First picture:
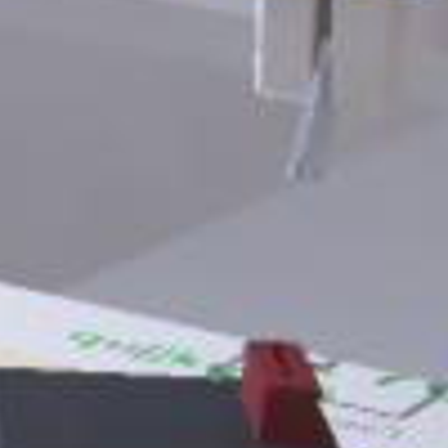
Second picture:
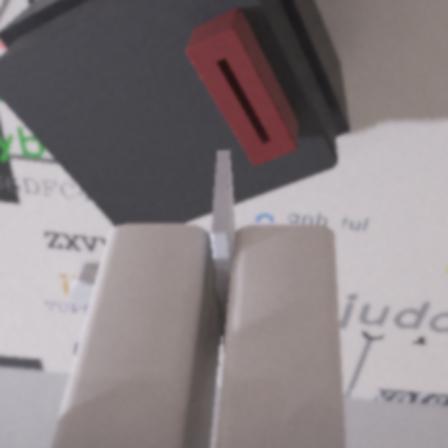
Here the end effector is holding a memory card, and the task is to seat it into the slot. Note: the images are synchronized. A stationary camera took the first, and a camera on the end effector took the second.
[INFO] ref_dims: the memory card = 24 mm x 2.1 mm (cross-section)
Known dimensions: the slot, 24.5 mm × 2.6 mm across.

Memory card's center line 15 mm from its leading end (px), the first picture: (320, 116)

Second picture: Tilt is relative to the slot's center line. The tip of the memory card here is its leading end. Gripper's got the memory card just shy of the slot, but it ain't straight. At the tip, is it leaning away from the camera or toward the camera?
Away

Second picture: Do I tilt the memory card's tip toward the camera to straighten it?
Yes.
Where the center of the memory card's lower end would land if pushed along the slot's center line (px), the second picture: (245, 103)
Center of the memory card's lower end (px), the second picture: (228, 211)
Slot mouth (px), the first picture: (283, 363)
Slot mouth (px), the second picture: (245, 103)
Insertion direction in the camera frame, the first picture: [-0.10, 0.96, 0.25]

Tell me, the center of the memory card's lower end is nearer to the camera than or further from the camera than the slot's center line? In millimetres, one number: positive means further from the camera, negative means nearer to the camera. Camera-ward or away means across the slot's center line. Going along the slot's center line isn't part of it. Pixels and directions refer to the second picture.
0.0
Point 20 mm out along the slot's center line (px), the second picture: (238, 146)
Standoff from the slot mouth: 43.1 mm

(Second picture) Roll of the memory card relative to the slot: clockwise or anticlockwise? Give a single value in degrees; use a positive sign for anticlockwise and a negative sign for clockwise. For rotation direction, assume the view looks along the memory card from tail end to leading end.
-24

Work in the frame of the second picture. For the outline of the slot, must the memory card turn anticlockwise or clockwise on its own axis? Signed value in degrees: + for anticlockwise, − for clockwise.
24
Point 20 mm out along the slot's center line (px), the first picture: (291, 279)
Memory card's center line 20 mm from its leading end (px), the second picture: (227, 266)

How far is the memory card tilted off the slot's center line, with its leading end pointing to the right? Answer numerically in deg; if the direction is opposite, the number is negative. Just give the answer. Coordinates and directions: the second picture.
-3

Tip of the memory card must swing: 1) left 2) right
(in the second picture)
2
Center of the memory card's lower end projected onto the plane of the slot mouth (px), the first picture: (283, 363)
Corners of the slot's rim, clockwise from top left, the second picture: (215, 61), (225, 57), (271, 141), (262, 144)
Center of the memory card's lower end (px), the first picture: (302, 180)

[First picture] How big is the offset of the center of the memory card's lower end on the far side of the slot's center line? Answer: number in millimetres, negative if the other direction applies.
-0.1
